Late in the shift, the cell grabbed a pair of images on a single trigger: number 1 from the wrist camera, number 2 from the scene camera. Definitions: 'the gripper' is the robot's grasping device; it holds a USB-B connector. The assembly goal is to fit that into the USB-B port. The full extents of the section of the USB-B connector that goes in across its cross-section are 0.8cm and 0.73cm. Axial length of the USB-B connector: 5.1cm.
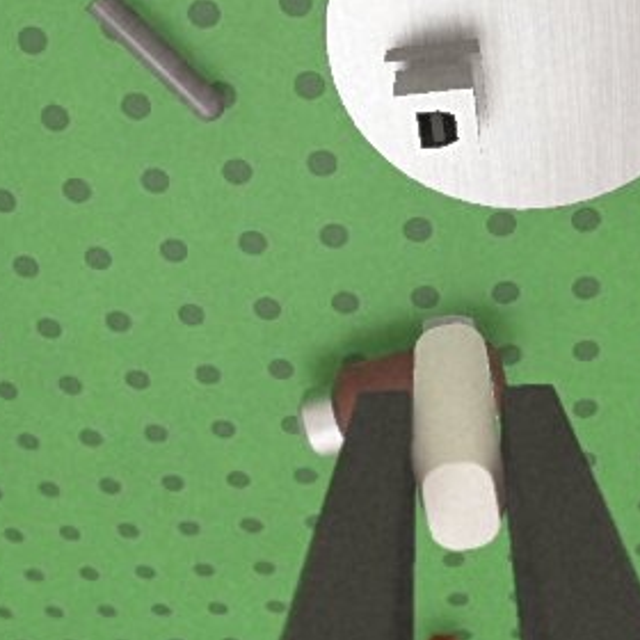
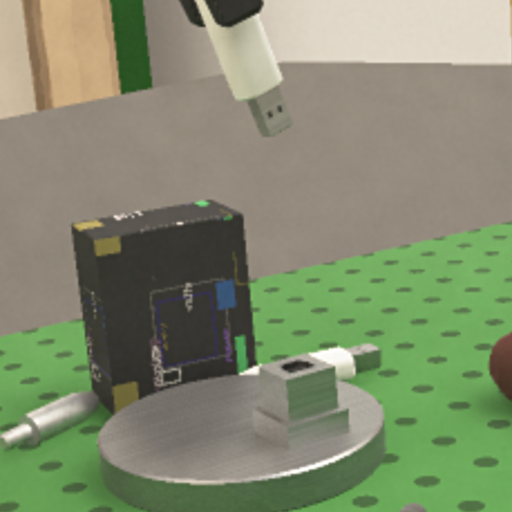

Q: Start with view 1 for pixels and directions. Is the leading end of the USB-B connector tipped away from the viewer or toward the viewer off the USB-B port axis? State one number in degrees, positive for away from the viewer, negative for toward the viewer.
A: 17
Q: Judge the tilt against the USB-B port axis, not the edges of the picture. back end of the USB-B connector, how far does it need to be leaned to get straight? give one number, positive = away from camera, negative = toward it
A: +17°
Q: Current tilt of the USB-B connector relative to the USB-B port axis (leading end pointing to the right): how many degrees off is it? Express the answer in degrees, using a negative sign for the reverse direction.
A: -1
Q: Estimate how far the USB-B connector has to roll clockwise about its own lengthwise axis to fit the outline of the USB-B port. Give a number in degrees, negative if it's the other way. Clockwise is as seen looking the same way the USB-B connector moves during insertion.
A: 3
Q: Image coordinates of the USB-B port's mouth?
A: (437, 129)
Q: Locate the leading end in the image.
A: (452, 339)
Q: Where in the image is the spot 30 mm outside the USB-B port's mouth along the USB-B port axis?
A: (437, 205)
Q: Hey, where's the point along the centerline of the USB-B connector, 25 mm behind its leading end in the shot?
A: (455, 407)
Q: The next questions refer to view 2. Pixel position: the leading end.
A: (275, 130)
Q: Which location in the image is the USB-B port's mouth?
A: (296, 366)
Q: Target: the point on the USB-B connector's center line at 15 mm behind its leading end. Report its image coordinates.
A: (255, 80)
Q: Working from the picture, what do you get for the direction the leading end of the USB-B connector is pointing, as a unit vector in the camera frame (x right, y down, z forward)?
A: [0.36, 0.86, 0.36]
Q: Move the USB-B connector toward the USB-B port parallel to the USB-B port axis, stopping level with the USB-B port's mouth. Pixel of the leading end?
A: (295, 363)
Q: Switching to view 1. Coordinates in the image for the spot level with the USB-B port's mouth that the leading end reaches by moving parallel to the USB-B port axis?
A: (449, 132)
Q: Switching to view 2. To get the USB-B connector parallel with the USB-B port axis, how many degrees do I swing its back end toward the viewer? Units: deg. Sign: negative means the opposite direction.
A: -6
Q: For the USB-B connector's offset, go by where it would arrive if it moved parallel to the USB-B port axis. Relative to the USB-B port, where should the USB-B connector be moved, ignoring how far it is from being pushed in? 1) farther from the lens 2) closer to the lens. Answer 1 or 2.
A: 2
